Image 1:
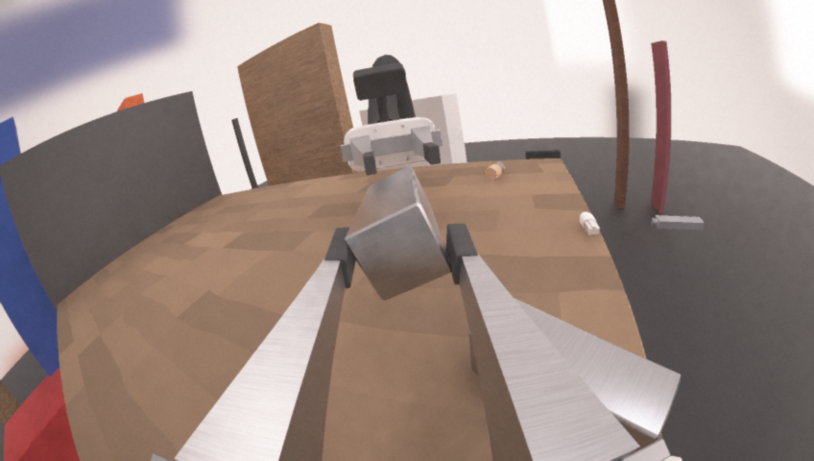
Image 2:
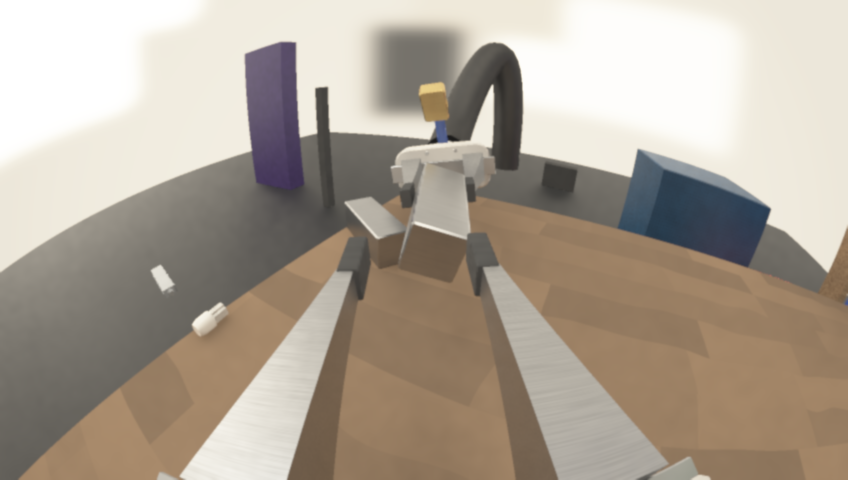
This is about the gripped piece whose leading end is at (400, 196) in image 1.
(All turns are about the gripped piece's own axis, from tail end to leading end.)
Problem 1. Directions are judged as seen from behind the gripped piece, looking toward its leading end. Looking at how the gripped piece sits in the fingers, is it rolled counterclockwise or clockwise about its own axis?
counterclockwise
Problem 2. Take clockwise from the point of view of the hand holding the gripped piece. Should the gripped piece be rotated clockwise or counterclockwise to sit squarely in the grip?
clockwise
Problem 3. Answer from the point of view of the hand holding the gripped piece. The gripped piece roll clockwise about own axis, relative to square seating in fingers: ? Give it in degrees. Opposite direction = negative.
-24.6
